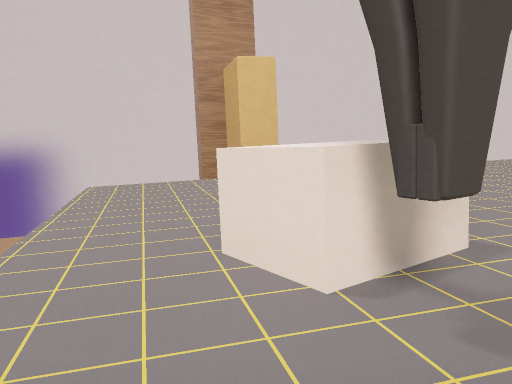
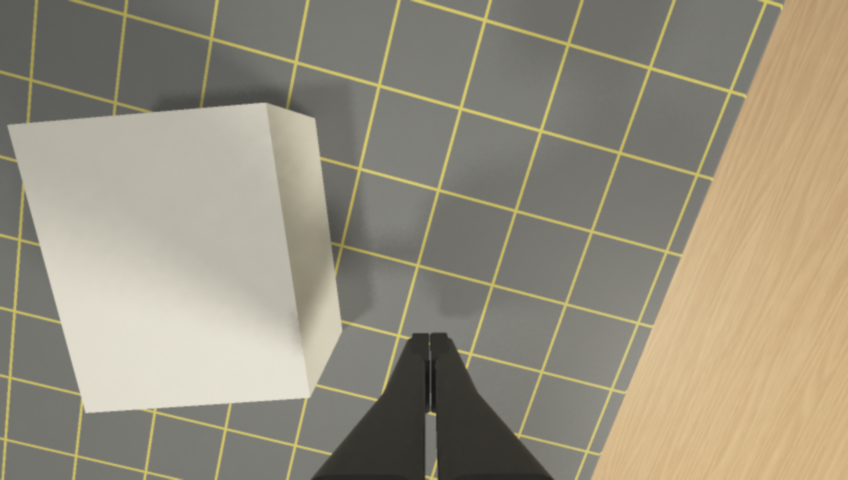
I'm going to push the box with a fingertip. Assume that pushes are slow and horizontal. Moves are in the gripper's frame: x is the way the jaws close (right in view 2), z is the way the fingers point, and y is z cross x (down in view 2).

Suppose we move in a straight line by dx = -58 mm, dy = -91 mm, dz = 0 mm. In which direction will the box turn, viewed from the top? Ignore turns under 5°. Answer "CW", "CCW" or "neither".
CCW

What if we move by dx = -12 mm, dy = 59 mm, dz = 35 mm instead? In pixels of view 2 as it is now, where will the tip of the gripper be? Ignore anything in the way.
(402, 442)

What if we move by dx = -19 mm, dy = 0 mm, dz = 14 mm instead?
(377, 338)

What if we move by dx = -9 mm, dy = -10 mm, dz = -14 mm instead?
(400, 350)
